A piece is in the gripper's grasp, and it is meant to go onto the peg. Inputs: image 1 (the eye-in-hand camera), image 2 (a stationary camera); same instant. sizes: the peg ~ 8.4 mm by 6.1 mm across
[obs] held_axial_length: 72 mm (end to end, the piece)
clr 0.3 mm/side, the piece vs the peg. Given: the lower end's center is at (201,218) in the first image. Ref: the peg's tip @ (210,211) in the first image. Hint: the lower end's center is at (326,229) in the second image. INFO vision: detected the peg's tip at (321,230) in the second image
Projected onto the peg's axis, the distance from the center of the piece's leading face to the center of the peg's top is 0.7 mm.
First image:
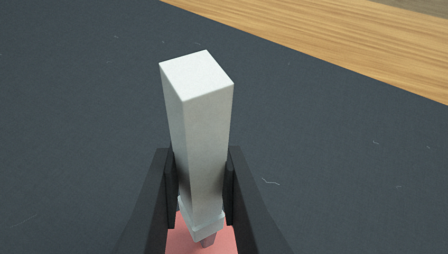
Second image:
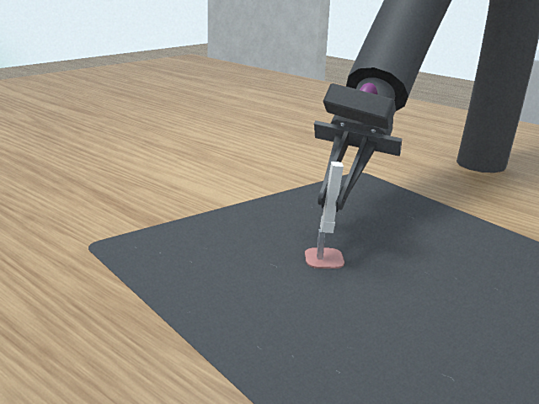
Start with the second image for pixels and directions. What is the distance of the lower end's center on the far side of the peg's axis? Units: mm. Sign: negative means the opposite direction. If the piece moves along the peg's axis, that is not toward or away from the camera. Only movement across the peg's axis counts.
+2
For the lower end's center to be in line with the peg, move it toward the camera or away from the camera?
toward
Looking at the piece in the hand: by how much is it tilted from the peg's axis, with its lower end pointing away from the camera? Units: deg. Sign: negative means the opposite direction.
+1
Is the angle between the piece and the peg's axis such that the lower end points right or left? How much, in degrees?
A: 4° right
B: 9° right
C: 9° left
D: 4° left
D
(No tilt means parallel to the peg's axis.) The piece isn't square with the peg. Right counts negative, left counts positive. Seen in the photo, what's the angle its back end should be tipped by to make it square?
4°
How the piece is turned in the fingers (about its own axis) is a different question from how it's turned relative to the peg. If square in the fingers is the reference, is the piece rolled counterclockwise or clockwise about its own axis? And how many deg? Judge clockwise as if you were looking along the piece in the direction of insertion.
counterclockwise, 24°
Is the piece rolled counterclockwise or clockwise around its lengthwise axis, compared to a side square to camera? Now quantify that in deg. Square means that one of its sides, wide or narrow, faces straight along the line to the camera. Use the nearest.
Hard to tell from this view: somewhere between 11° clockwise and 22° counterclockwise. I'd look again from closer, or from another side.
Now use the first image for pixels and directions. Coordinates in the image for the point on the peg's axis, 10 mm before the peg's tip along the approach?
(213,199)
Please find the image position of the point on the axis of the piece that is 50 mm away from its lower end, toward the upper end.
(198,141)
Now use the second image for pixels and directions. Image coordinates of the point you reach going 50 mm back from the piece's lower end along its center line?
(333,184)
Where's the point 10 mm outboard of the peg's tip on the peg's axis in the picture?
(322,221)
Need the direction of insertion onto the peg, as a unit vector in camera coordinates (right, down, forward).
[-0.04, 0.92, 0.39]
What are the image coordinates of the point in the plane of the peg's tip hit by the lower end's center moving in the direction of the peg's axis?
(326,230)
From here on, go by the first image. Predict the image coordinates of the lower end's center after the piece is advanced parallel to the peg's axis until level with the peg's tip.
(201,219)
